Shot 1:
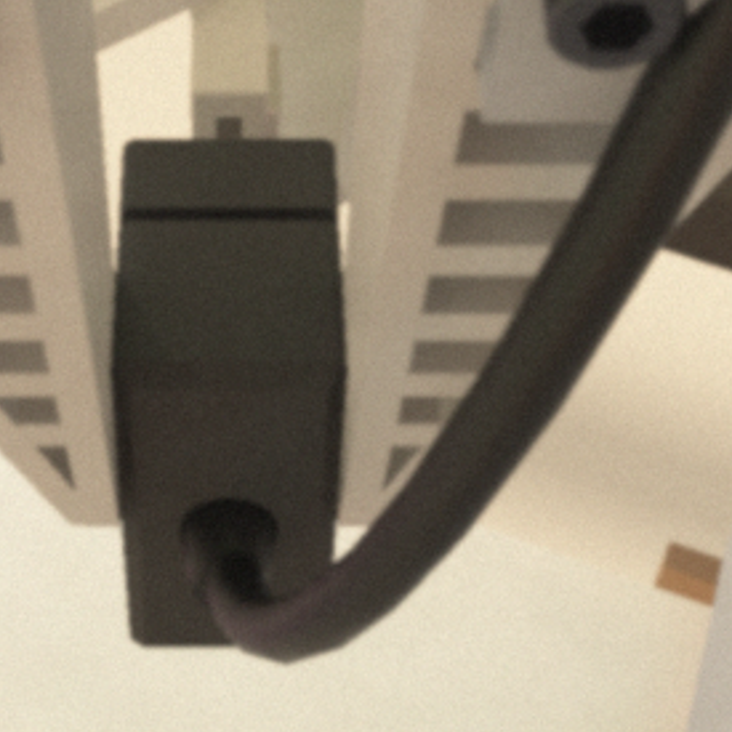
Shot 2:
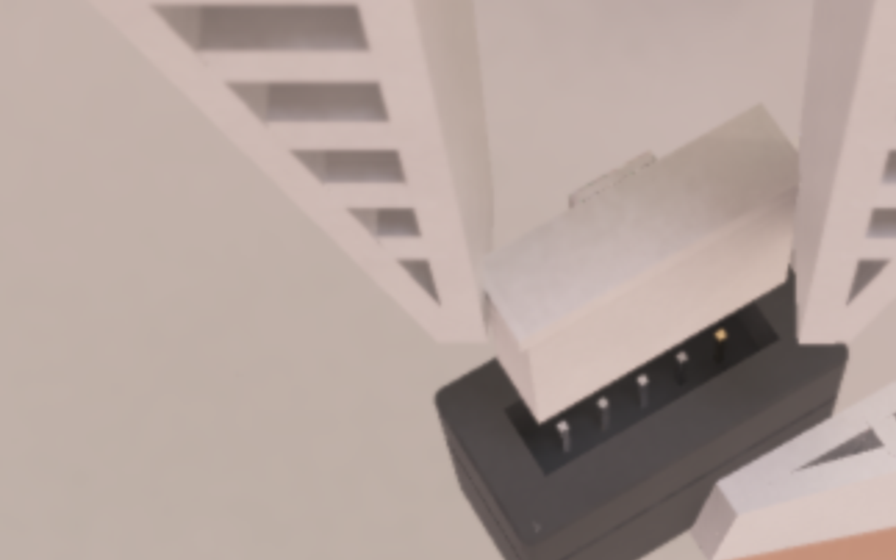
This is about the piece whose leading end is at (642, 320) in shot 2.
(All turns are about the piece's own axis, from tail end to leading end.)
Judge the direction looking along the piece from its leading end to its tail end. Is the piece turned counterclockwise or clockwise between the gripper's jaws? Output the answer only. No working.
Clockwise

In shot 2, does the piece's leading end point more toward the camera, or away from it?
Away

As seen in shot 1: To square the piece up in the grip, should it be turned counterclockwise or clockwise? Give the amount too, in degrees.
Counterclockwise, 32 deg
